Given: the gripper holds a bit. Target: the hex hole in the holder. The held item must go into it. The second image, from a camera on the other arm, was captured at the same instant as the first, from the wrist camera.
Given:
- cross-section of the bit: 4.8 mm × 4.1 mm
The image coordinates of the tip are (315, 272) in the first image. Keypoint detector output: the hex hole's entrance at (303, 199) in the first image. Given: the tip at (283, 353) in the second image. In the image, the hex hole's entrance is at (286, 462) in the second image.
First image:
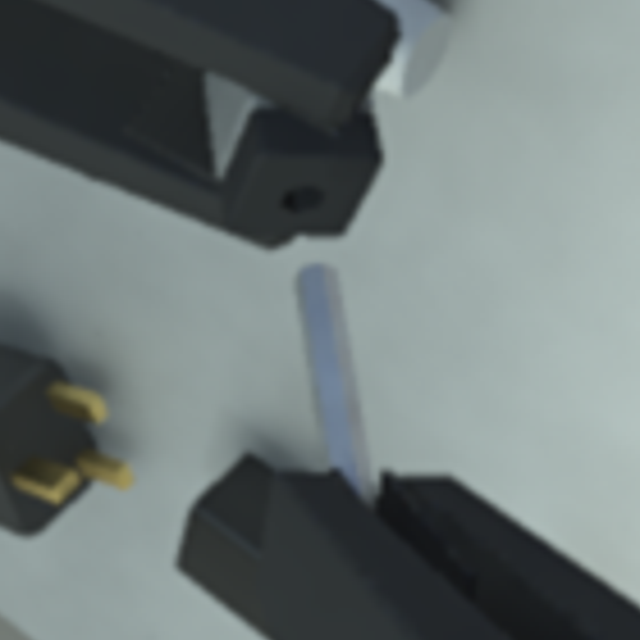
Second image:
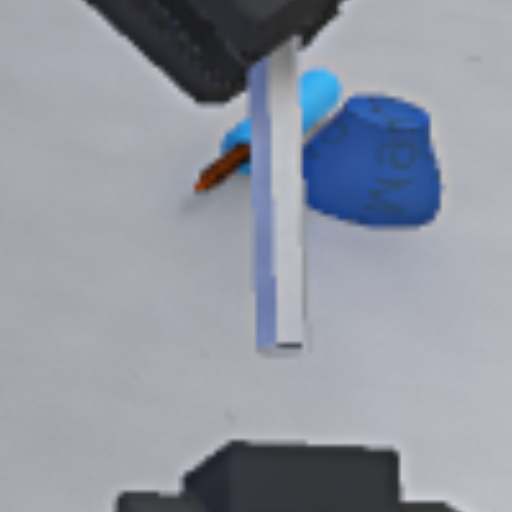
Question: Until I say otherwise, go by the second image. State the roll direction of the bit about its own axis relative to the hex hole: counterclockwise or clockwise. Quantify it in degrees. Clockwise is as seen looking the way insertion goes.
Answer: Hard to tell from this view: probably between 13° clockwise and 16° counterclockwise. A closer look or another angle would help.

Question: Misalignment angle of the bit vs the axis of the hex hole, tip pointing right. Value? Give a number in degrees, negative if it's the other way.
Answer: 0

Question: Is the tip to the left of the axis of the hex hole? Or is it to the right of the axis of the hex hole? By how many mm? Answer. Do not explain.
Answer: 0.0 mm
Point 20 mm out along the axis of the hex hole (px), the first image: (327, 351)
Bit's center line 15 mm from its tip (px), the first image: (334, 390)
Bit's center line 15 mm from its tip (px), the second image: (277, 194)
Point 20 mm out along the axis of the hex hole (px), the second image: (279, 246)
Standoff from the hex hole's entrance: 9.9 mm
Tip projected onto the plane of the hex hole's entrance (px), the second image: (286, 462)
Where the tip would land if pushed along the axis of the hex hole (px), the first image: (303, 199)
